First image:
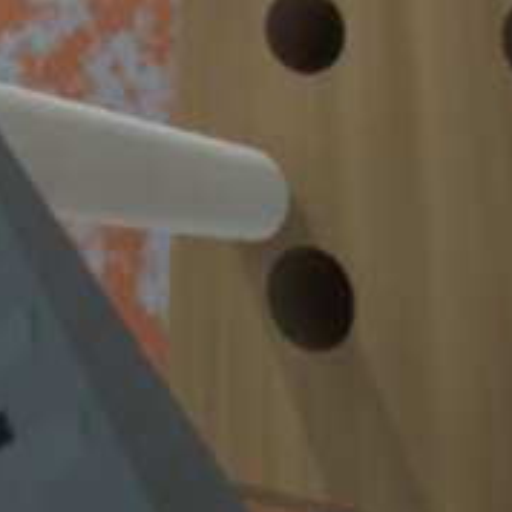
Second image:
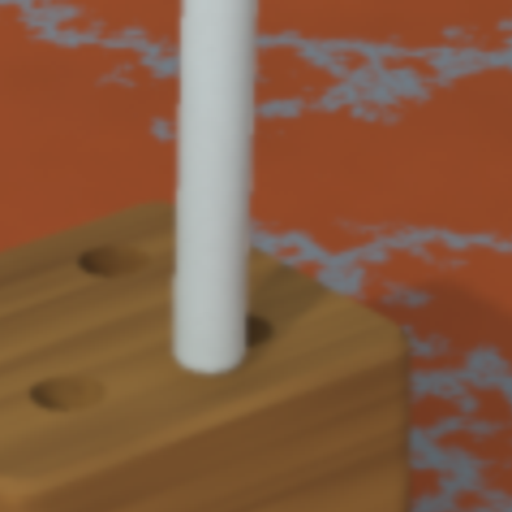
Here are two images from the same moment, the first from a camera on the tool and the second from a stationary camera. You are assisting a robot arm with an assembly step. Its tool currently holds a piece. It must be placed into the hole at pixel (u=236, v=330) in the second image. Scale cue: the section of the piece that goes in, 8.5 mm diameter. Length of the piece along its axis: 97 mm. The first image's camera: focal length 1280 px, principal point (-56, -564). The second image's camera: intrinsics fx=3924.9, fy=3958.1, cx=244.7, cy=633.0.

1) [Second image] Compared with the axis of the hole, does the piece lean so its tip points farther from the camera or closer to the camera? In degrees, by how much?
farther, 1 deg
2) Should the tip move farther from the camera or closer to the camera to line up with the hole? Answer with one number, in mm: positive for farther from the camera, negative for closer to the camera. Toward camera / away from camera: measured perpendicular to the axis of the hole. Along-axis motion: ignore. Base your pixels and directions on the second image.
10
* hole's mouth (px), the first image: (310, 297)
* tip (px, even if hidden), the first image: (251, 194)
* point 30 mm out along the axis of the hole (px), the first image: (214, 285)
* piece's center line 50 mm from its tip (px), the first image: (31, 152)
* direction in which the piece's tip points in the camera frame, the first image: [0.52, 0.48, 0.71]
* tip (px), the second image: (209, 357)
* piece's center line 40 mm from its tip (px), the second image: (218, 42)
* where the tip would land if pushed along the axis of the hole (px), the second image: (209, 368)
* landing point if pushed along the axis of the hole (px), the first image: (256, 195)
